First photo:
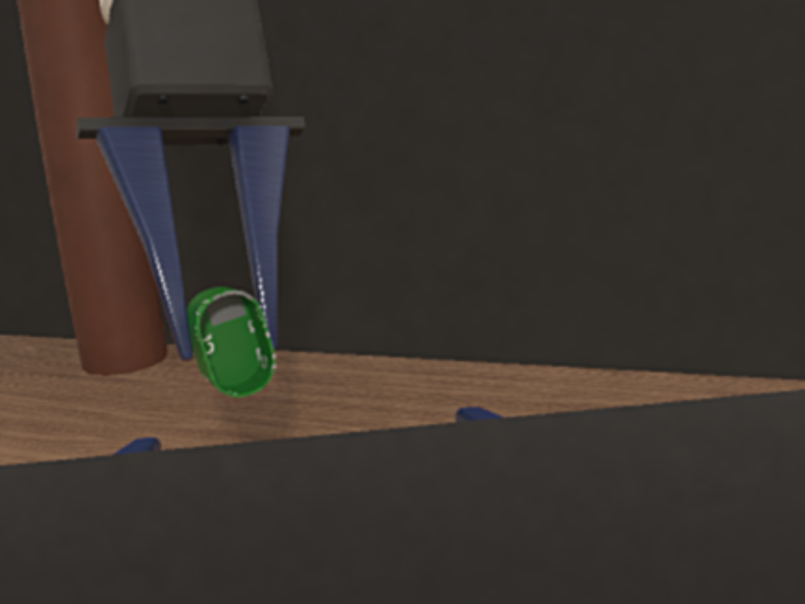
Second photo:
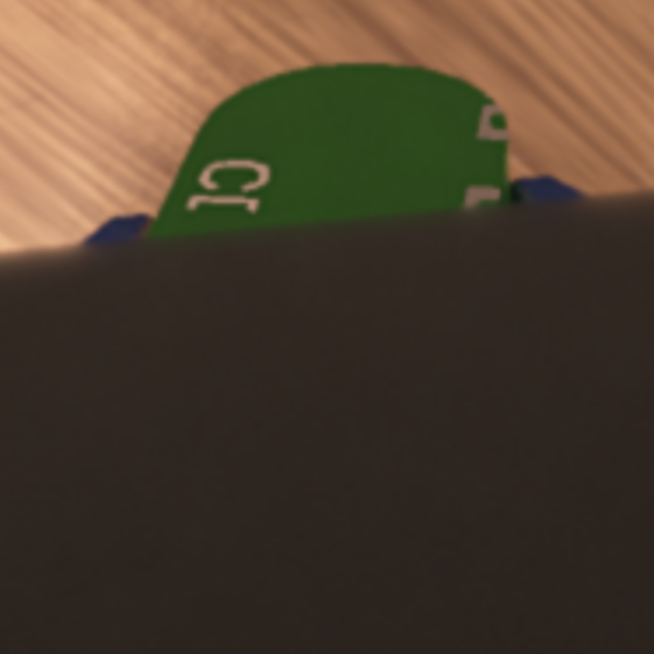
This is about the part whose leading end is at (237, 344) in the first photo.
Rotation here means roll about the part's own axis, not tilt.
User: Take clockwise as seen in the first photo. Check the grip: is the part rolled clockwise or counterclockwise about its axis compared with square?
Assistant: Counterclockwise

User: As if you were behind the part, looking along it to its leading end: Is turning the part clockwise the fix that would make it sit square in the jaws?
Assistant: No

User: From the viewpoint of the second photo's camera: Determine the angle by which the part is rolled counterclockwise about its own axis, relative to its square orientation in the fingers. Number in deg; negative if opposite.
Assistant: -14

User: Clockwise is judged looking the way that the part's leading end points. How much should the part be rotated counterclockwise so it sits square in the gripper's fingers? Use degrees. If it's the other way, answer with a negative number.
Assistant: 14

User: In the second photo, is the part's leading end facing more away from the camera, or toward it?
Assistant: Away
